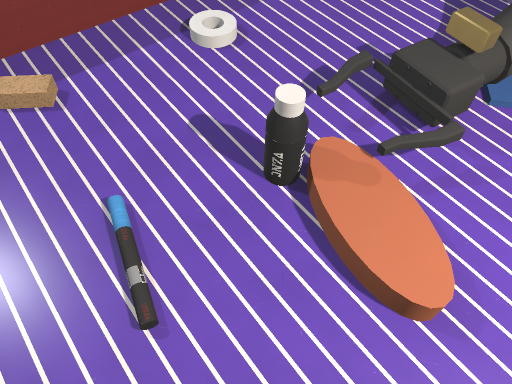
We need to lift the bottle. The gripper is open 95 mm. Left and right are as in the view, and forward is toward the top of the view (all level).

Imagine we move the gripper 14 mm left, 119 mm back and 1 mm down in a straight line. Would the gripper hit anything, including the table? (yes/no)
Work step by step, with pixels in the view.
Path of the gripper's tip: (348, 119) to (349, 210)
Height above the table: 47 mm to 46 mm
Nothing is in the way.
Answer: no
